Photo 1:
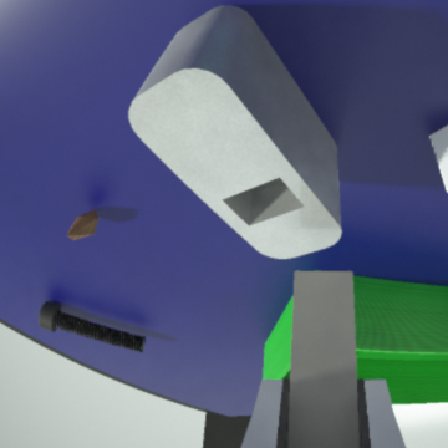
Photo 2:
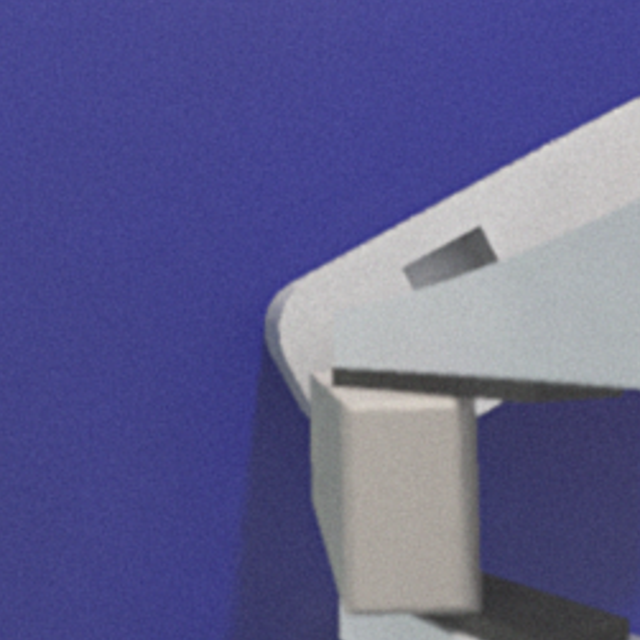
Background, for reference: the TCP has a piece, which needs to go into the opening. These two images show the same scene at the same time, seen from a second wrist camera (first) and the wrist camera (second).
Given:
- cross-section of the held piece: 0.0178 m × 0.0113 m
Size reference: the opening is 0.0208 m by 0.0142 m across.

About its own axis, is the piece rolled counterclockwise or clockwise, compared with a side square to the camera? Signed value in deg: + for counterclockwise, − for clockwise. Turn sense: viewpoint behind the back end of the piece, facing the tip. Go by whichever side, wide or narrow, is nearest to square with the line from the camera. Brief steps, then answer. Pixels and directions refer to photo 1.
Across its tip, its midline runs from x=297, y=278 to x=349, y=278
Square to the camera, that would run from x=297, y=278 to x=349, y=278
So it's rolled about 0°
Answer: 0

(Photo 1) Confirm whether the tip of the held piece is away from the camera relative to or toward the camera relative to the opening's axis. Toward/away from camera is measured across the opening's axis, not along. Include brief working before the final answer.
Photo 1: tip at x=323, y=278, opening at x=263, y=203
Photo 2: tip at x=350, y=434, opening at x=472, y=304
Let g be the gap along the axis, d the offset away from photo 1's camera, and s the offset to the right in photo 1
s ≈ 19.6 mm
In photo 1 it looks 21.5 mm out along the axis: 0.76 g + 0.65 d - 0.07 s = 21.5
In photo 2 it looks -17.7 mm out along the axis: 0.26 g - 0.96 d - 0.11 s = -17.7
Solving: g = 13.2 mm, d = 19.8 mm
Answer: Away

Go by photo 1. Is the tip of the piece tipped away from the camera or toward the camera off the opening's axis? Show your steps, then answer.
If it were straight, the piece would be seen about 60° from end-on
It's seen about 63° from end-on
Its back end leans 63 - 60 = 3° away from the camera, so its tip points toward the camera
Answer: Toward

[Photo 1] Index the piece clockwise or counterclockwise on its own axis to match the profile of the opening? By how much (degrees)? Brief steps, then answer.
Across its tip, its midline runs from x=297, y=278 to x=349, y=278
Matched to the opening, that would run from x=301, y=283 to x=347, y=272
So it's rolled about 27° clockwise
Answer: Counterclockwise, 27 deg
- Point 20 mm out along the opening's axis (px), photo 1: x=256, y=259
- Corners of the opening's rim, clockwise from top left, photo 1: x=221, y=199, x=279, y=177, x=304, y=206, x=248, y=226
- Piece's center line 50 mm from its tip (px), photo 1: x=323, y=437
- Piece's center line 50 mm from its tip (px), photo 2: x=397, y=490
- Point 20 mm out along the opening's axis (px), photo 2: x=510, y=303
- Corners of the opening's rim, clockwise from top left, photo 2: x=401, y=267, x=480, y=224, x=542, y=341, x=464, y=385
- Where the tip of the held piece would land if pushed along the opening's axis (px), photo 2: x=338, y=424
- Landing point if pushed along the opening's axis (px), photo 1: x=323, y=244
